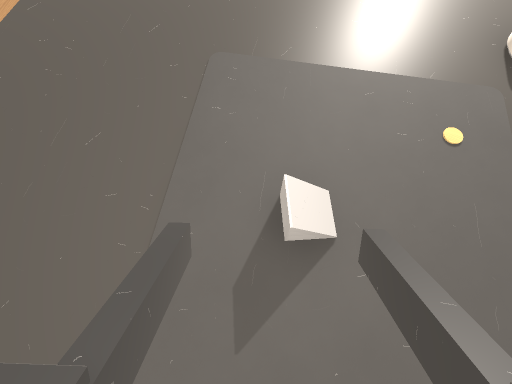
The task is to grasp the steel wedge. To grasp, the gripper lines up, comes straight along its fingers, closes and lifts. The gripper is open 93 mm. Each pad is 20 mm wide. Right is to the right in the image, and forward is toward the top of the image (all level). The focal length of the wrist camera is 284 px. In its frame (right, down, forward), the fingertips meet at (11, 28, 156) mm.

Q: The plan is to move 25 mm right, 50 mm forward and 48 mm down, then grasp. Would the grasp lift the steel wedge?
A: No
